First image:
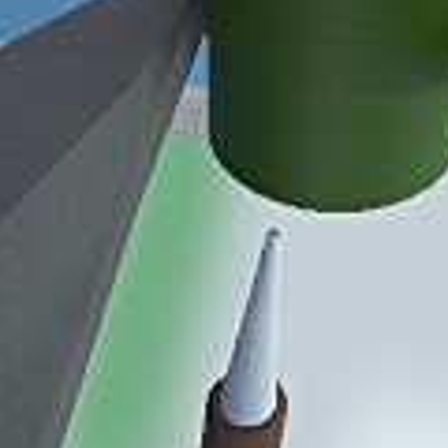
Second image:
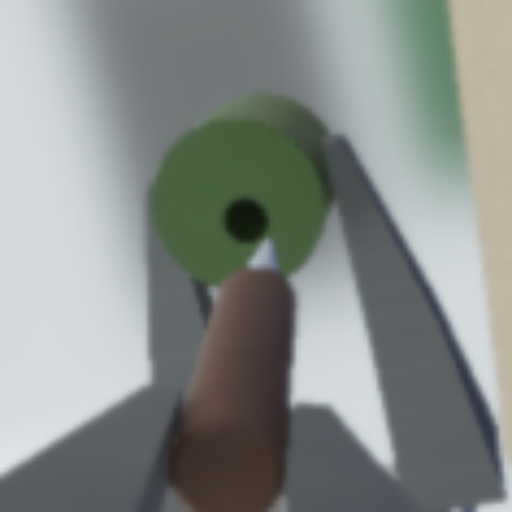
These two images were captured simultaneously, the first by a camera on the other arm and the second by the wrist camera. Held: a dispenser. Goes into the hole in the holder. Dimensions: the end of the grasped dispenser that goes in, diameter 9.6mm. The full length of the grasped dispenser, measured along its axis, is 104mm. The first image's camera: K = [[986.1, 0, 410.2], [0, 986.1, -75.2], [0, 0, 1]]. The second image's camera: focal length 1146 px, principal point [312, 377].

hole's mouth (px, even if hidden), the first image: [327, 135]
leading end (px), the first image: [273, 232]
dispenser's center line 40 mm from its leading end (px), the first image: [246, 407]
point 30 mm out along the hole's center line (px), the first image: [318, 279]
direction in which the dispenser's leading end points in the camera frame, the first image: [0.18, -0.89, -0.43]
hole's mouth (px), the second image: [245, 220]
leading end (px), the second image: [268, 244]
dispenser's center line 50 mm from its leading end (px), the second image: [253, 326]
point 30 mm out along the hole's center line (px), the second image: [220, 256]
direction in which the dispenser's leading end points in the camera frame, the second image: [0.01, -0.37, 0.93]
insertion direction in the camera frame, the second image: [0.10, -0.36, 0.93]
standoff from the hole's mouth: 18.1 mm
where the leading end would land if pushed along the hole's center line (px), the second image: [280, 224]
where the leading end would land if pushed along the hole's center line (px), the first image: [276, 141]

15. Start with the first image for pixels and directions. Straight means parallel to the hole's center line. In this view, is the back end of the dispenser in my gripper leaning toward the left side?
Yes

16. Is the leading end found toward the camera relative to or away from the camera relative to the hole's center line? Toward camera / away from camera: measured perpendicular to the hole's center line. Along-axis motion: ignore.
toward

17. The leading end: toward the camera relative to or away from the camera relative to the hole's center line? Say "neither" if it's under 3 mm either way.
neither

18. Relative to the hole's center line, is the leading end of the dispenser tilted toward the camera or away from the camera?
away

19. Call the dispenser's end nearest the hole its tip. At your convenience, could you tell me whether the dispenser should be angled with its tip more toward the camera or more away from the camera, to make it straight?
Toward

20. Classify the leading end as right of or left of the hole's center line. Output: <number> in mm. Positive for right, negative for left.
-7.4

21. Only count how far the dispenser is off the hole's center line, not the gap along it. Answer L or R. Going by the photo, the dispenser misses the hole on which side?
L
